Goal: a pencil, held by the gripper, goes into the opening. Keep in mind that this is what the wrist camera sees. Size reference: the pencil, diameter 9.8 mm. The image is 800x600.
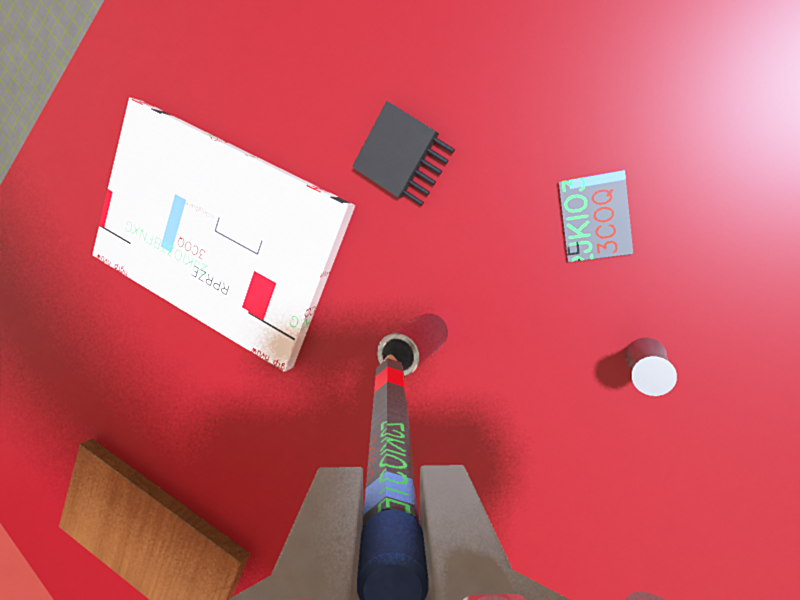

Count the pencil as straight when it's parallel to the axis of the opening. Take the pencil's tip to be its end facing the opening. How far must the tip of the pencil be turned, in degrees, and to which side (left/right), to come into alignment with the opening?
21.3 degrees, right
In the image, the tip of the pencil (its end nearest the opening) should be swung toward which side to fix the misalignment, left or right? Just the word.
right
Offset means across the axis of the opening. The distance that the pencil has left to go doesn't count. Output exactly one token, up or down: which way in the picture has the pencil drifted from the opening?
up
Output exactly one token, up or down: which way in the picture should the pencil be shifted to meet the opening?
down
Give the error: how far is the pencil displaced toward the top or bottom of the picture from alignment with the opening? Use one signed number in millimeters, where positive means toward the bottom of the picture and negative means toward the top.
-1.0 mm
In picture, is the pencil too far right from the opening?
No
